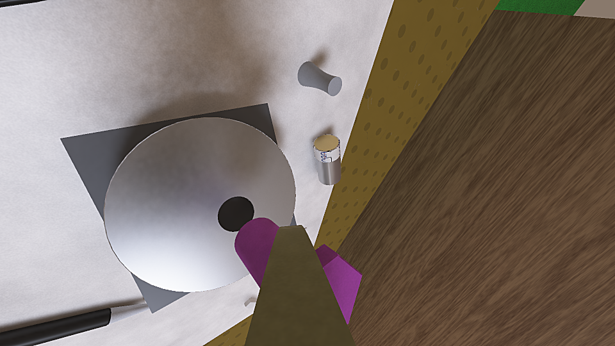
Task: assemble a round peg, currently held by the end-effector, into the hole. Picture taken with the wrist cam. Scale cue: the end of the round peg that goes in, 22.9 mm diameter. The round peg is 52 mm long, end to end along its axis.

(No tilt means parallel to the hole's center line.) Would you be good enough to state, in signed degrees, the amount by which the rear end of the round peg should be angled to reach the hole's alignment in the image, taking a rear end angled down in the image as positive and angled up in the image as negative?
-5°

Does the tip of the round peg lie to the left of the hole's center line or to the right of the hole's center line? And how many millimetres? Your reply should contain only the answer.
Left, 0.3 mm

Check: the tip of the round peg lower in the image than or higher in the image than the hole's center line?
Lower

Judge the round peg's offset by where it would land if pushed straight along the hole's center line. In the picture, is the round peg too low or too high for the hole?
It's too low in the picture.

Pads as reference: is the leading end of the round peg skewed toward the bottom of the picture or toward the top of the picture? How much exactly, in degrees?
0°
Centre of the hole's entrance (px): (236, 214)
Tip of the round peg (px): (257, 238)
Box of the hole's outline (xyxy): [217, 196, 254, 231]
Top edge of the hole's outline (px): (235, 196)
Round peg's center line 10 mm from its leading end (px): (265, 248)
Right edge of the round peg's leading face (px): (276, 232)
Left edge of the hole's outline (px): (217, 217)
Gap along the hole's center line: 34.4 mm
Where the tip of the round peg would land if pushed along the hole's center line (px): (236, 218)
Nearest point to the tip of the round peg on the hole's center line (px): (257, 233)
